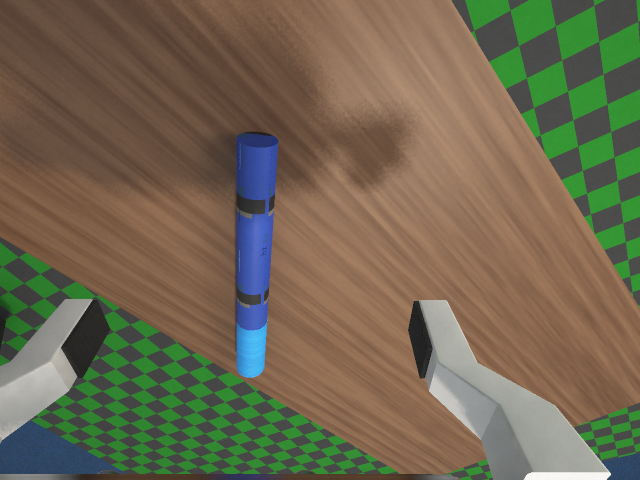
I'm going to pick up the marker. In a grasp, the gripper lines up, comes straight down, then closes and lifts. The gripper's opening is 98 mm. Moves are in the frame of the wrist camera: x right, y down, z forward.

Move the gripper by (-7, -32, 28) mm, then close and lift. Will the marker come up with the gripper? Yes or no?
No

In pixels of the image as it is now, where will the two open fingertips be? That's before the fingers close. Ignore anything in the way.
(125, 220) and (375, 221)
